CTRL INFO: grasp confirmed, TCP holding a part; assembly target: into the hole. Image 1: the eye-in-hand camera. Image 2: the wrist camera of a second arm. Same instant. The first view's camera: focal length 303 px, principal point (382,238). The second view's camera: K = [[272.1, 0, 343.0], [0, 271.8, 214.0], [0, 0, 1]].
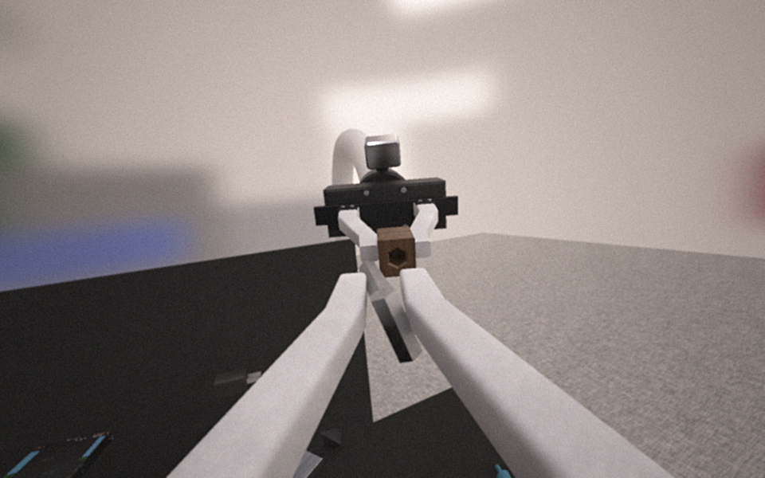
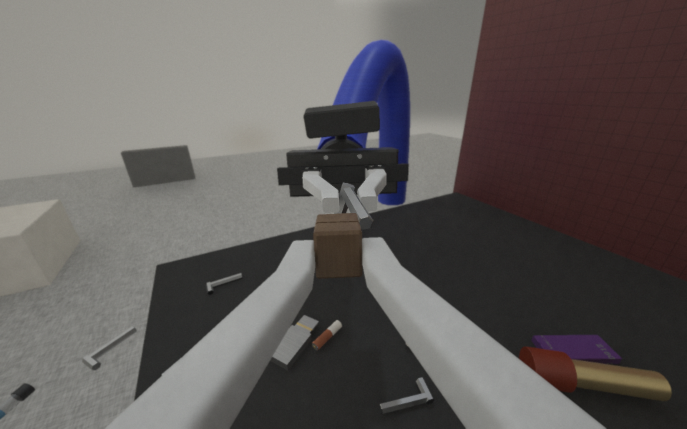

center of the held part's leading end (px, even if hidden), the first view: (367,269)
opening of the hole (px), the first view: (397,258)
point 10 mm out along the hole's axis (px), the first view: (399,265)
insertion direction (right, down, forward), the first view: [-0.03, -0.28, 0.96]
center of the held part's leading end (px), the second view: (365,223)
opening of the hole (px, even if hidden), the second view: (337,233)
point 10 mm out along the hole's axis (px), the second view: (337,226)
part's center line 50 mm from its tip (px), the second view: (346,190)
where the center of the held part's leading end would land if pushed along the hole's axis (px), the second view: (368,232)
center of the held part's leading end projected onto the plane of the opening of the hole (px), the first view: (368,259)
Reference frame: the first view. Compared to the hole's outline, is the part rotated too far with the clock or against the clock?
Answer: against
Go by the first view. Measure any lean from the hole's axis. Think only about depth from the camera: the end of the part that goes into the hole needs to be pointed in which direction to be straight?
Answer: Toward the camera
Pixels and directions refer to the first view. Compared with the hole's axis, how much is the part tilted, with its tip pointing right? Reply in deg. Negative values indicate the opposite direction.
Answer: -9
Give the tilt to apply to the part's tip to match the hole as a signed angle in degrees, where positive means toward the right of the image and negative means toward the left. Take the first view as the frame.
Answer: +9°
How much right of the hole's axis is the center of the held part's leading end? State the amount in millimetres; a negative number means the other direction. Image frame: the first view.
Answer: -15
